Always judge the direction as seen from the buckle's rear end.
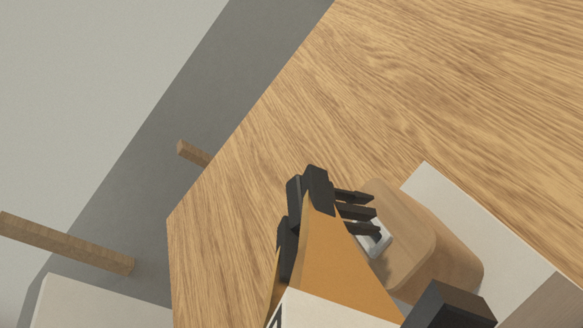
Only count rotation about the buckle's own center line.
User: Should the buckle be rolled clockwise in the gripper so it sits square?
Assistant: no
